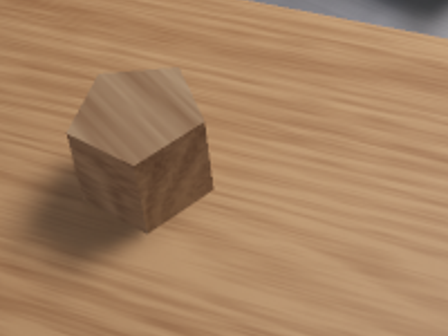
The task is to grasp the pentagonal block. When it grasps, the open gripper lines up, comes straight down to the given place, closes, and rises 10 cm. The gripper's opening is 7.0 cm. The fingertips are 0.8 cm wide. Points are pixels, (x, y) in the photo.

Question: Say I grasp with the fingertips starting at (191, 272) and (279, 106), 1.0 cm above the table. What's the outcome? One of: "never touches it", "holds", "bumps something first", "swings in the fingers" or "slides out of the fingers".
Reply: never touches it
